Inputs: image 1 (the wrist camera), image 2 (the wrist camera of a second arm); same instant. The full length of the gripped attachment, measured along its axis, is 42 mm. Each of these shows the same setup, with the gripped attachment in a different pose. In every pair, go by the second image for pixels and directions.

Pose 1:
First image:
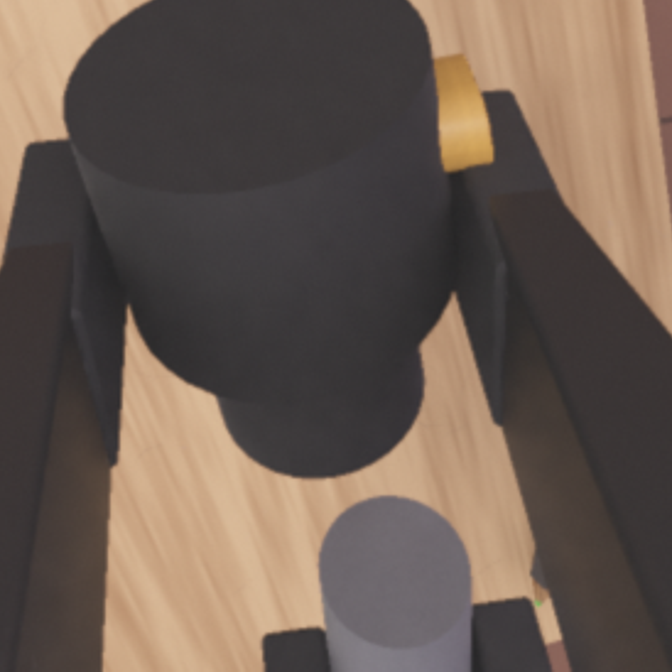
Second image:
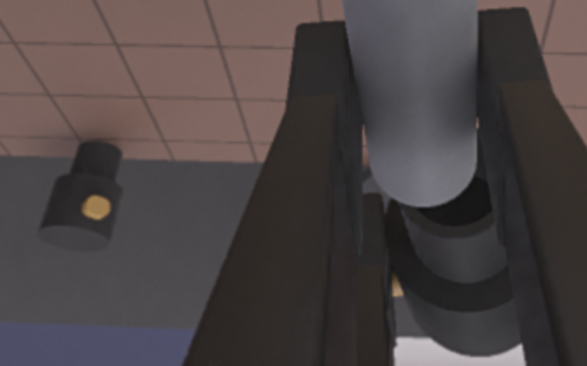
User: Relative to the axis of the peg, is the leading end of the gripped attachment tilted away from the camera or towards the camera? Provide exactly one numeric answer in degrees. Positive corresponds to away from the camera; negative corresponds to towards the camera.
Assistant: -1

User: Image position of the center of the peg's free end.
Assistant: x=422, y=154

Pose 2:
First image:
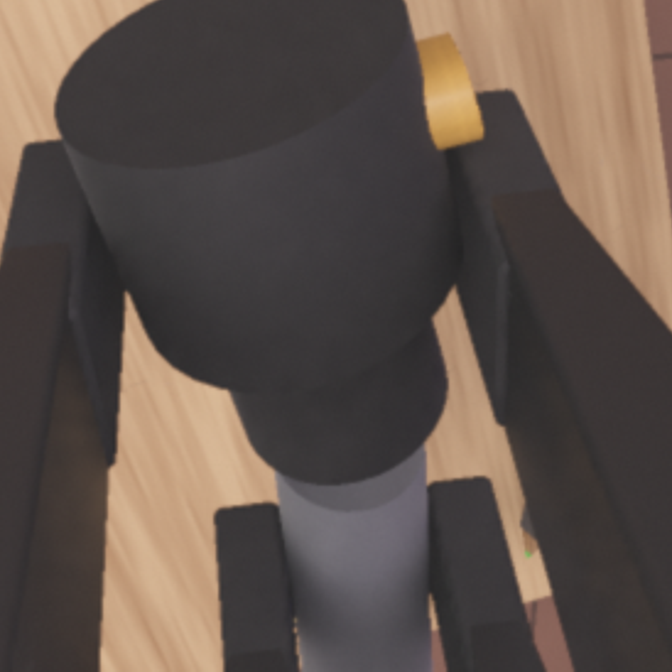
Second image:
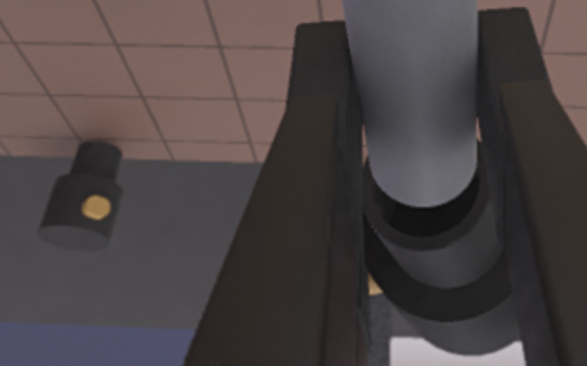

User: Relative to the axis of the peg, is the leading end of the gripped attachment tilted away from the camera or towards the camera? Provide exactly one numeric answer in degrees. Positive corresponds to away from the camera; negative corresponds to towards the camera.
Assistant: -5

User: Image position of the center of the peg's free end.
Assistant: x=422, y=154
